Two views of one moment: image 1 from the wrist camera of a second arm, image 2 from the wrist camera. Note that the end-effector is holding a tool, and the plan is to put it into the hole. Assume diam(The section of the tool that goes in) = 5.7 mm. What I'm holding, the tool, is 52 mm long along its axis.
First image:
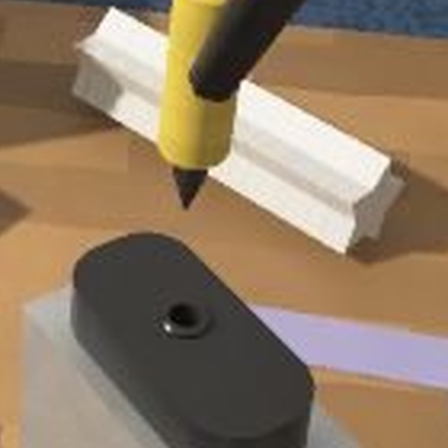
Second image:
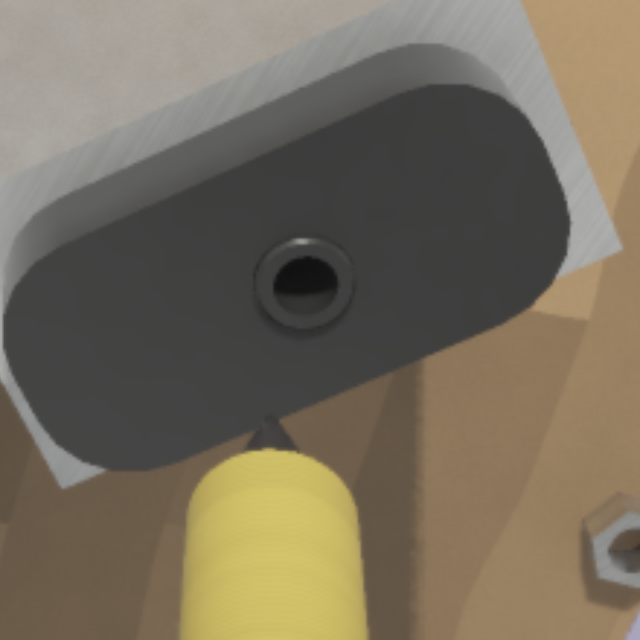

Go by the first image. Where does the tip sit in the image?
(185, 208)
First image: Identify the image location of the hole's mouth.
(185, 315)
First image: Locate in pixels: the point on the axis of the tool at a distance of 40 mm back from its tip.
(209, 28)
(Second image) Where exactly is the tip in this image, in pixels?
(270, 419)
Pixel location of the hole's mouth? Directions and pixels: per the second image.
(305, 286)
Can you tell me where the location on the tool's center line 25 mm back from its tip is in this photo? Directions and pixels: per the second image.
(272, 602)
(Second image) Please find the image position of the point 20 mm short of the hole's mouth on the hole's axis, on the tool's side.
(336, 385)
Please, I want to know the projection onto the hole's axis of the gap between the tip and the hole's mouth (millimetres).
32 mm
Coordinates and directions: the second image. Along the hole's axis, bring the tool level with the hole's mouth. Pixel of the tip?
(232, 254)
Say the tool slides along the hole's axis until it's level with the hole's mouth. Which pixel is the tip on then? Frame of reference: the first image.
(173, 344)
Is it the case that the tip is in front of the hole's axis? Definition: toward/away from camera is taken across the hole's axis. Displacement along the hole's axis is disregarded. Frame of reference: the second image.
Yes
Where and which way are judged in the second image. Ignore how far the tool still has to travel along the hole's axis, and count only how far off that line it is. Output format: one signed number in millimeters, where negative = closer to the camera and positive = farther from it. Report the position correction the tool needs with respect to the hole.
5
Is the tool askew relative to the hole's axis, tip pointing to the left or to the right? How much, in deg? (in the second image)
Right, 5.9°
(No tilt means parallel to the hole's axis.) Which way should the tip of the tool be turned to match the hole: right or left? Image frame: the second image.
Left
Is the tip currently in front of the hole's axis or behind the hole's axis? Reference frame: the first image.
In front
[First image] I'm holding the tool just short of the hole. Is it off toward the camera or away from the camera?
It's off toward the camera.
